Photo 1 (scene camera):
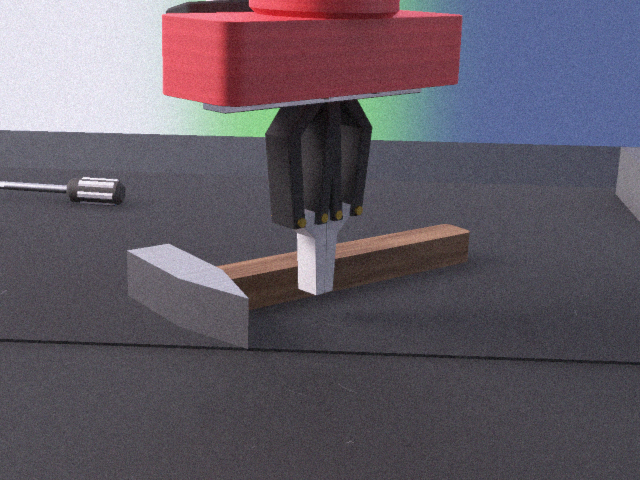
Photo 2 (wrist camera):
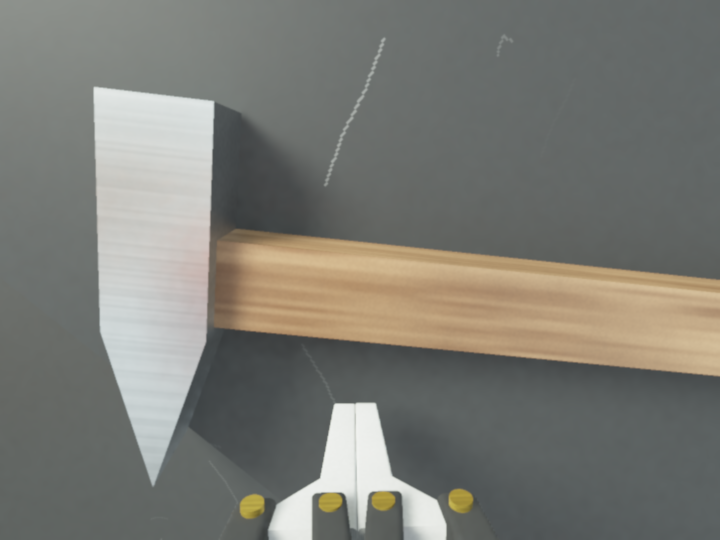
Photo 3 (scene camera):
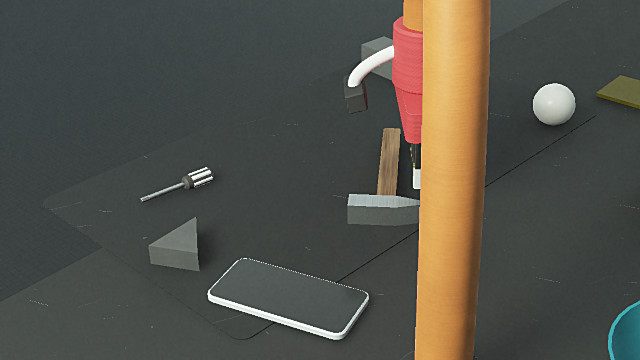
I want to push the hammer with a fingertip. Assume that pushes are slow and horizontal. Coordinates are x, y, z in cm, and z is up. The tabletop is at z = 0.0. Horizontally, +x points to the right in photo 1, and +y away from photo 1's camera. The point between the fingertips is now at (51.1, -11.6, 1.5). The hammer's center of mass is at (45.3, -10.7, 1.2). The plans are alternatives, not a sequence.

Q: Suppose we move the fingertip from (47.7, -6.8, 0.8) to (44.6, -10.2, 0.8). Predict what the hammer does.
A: It slides along with almost no turn.

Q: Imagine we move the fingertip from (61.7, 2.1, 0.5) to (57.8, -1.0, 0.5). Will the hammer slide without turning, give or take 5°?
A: Yes

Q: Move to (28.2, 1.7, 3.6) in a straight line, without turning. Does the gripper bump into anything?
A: Yes

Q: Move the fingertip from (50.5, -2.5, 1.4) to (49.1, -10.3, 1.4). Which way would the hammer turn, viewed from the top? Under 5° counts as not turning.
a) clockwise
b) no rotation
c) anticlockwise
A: a

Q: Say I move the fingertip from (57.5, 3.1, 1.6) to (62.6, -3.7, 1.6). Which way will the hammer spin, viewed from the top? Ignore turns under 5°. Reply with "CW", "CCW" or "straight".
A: CW

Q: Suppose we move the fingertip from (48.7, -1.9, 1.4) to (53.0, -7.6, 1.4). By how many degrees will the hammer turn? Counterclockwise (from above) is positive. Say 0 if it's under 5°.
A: -23
